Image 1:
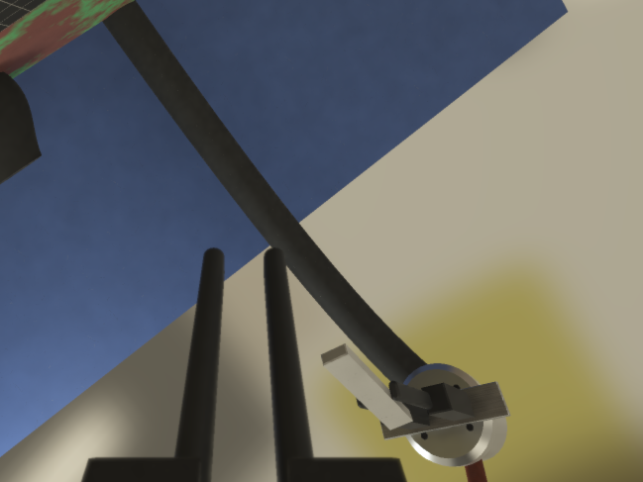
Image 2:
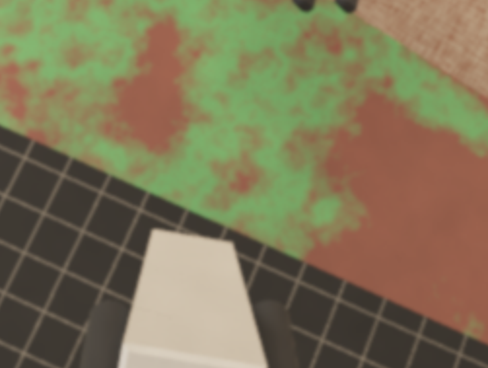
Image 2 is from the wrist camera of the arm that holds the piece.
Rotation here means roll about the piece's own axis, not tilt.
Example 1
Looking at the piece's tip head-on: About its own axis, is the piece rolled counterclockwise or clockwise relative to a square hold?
Counterclockwise

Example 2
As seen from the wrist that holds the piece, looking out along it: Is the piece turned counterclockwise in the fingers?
No

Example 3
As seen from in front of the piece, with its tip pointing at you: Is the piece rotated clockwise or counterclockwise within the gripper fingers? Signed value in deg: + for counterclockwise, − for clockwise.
10
